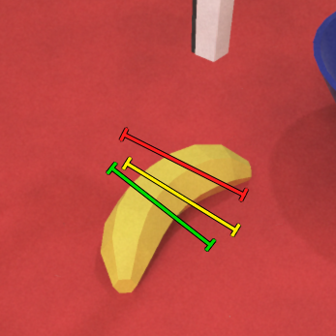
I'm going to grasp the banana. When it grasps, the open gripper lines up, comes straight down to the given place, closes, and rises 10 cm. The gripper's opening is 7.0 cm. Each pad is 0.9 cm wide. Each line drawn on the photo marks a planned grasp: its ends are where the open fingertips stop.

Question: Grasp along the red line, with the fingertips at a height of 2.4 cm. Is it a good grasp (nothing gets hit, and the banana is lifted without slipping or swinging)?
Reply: No.
